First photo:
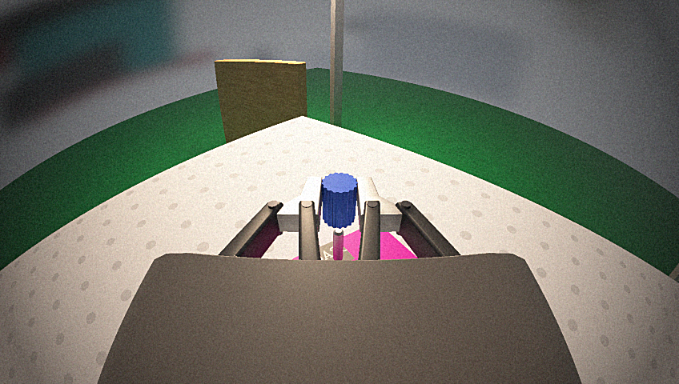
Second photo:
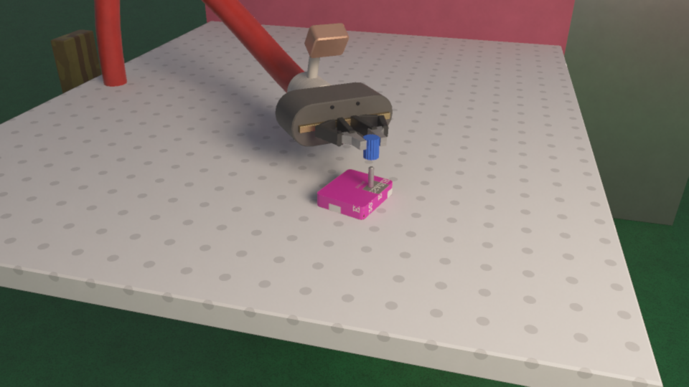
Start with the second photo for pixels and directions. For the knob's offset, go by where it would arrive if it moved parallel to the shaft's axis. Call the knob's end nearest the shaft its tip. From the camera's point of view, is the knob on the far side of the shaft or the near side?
The far side

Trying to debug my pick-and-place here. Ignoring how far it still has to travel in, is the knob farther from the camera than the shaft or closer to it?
Farther
